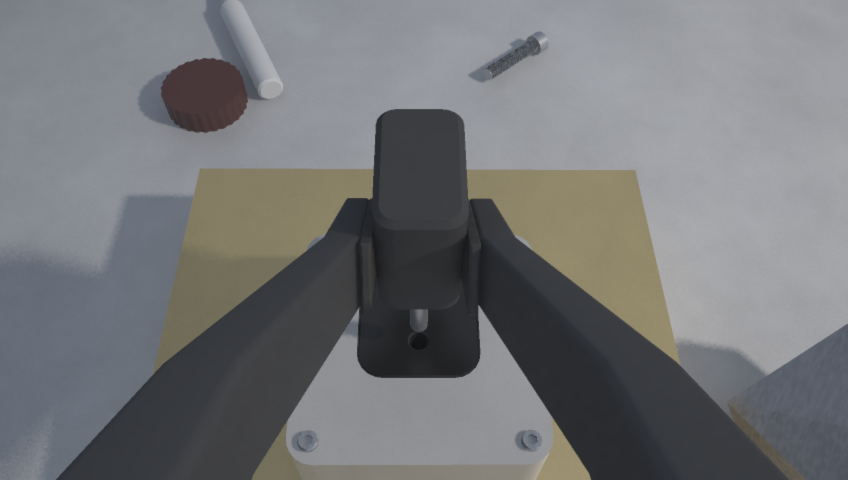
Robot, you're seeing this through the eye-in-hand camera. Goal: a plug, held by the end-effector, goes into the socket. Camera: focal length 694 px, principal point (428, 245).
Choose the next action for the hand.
It's lined up and straight, so push it straight in.

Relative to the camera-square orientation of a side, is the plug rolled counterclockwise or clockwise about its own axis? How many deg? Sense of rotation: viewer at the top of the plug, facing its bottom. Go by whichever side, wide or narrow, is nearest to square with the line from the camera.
1° counterclockwise

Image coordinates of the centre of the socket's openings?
(418, 308)

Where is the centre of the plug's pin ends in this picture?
(418, 292)

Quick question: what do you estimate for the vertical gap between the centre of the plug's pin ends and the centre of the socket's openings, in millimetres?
8.8

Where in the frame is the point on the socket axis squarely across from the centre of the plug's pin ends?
(418, 292)

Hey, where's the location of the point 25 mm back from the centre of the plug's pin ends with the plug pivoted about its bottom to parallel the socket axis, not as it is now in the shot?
(419, 237)

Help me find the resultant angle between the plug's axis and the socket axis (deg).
0
